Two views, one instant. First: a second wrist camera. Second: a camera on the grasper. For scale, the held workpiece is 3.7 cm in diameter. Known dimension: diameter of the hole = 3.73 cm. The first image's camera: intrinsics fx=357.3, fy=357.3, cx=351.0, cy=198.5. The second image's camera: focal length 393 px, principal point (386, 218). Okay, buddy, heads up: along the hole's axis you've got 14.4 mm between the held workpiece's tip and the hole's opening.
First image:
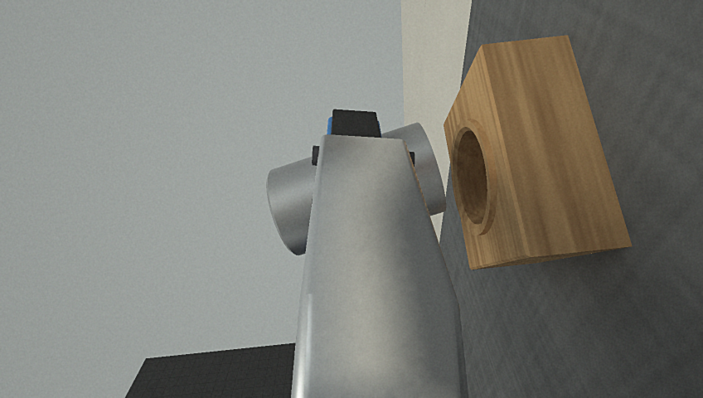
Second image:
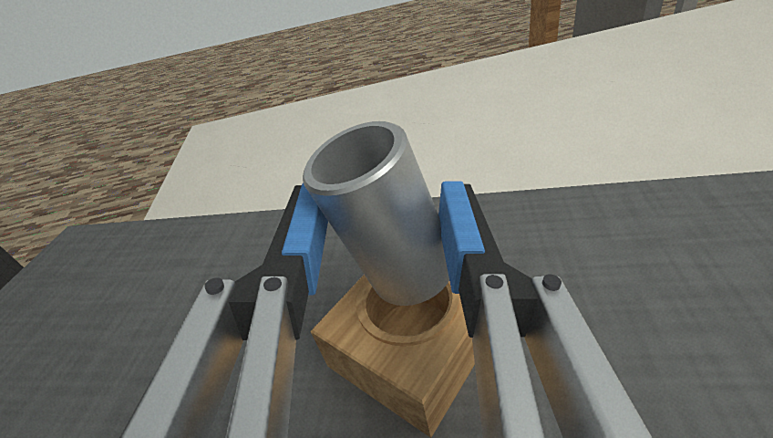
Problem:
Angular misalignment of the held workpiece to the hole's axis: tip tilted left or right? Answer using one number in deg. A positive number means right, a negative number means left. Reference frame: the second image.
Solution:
12
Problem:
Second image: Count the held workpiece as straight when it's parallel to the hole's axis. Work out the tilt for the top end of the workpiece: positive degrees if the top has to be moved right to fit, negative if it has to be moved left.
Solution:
+12°
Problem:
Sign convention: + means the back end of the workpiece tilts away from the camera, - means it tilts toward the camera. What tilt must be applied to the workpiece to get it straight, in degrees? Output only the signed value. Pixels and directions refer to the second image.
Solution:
+2
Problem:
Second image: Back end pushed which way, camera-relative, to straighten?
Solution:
Away from the camera.
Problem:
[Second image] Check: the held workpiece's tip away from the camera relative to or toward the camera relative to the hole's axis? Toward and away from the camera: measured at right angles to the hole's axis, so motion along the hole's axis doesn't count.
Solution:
away
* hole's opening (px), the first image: (467, 178)
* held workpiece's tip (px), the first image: (430, 167)
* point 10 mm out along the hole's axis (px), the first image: (442, 180)
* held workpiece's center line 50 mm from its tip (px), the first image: (311, 204)
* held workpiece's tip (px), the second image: (412, 267)
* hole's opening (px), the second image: (406, 297)
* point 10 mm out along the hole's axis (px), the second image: (403, 282)
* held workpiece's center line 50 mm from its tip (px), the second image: (366, 180)
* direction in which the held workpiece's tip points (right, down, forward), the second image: [0.36, 0.68, 0.64]
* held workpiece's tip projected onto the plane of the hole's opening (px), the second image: (416, 289)
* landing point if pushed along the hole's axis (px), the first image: (466, 163)
